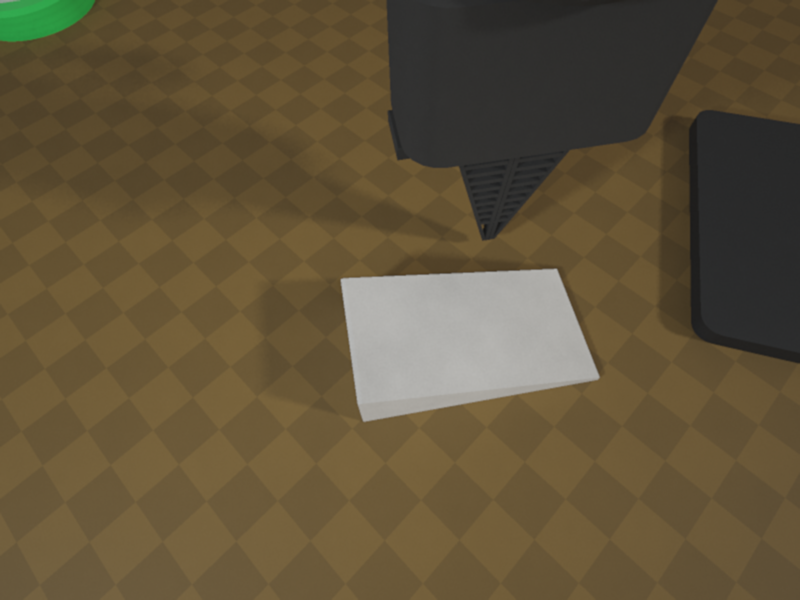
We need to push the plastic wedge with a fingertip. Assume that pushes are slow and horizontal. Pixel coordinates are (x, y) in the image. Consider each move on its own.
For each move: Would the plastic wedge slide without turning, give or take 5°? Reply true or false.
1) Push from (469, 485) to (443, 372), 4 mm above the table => true
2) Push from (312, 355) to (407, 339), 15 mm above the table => true
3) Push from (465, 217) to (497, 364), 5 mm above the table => false
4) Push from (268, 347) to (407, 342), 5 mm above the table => true
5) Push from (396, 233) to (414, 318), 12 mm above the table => false
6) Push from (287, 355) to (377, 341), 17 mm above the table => true
